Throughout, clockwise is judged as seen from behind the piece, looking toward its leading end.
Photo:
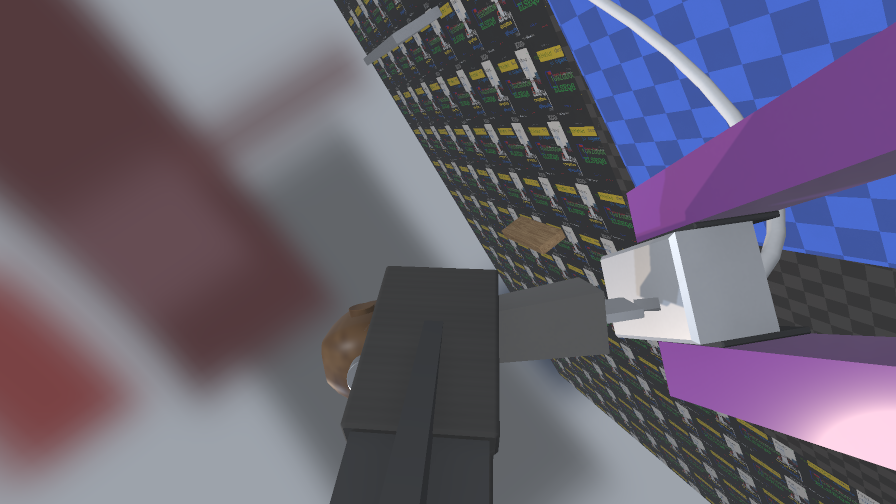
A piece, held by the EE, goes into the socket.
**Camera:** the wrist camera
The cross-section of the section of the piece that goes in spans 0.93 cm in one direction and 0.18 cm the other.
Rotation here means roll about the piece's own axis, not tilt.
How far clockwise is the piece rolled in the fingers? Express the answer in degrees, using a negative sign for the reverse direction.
-31
